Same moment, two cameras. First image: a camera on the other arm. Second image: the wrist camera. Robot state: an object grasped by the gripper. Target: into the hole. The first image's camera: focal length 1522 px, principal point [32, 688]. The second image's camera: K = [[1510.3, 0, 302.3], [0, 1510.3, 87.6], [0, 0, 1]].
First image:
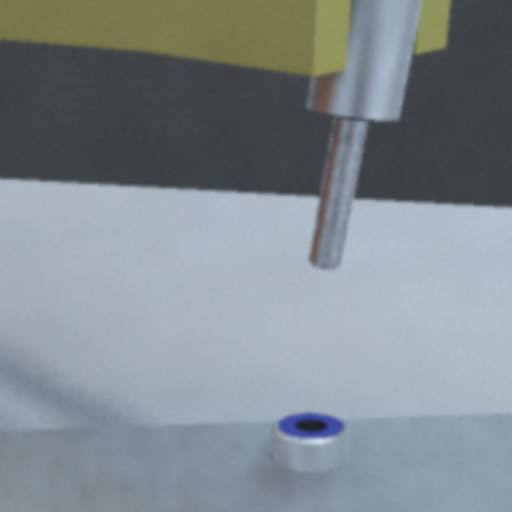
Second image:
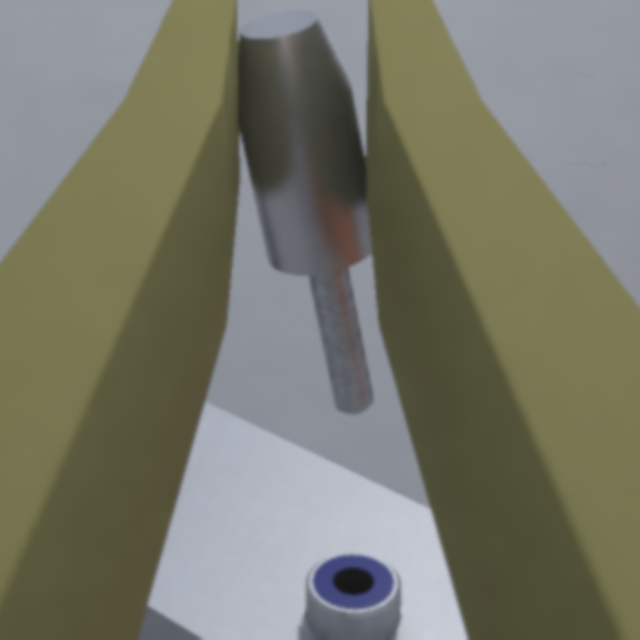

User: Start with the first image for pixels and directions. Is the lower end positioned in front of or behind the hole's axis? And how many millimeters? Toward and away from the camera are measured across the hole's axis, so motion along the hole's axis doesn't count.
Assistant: In front, 0.4 mm
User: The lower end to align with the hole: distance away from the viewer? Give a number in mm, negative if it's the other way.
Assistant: 0.4
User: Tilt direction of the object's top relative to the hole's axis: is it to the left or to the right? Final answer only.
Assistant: Right
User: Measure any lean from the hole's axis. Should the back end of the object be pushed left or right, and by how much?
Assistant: Left, 8°
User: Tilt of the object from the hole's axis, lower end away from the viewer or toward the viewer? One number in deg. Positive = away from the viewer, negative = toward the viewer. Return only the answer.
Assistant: -7
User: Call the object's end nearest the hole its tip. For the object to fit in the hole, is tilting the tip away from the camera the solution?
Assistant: Yes
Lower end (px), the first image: [323, 267]
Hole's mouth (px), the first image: [311, 425]
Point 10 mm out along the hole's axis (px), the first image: [314, 352]
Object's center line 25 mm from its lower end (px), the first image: [364, 49]
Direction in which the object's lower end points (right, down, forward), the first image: [-0.11, 0.89, 0.44]
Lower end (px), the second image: [355, 406]
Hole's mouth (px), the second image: [353, 581]
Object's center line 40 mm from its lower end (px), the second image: [279, 31]
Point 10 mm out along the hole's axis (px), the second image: [354, 502]
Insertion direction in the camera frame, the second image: [0.00, 0.93, 0.37]
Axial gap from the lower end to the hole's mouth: 21.0 mm
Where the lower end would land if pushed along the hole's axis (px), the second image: [353, 577]
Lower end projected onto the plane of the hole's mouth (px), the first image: [314, 427]
